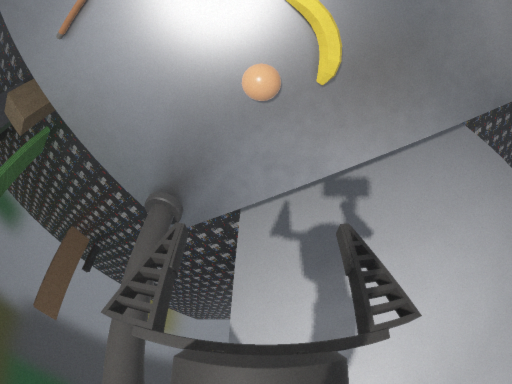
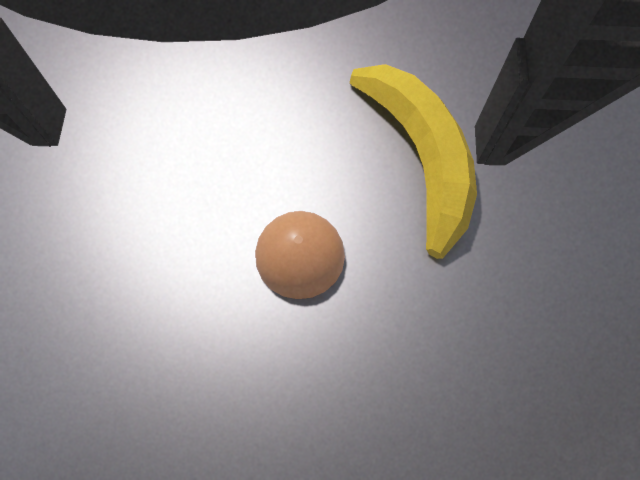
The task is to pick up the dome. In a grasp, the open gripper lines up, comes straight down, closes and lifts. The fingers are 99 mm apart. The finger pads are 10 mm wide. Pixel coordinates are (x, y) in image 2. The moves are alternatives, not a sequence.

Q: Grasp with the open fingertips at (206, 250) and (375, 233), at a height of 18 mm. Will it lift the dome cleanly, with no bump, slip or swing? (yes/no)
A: no

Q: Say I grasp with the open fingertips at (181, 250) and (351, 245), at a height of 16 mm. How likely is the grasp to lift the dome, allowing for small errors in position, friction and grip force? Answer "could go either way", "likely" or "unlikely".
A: could go either way
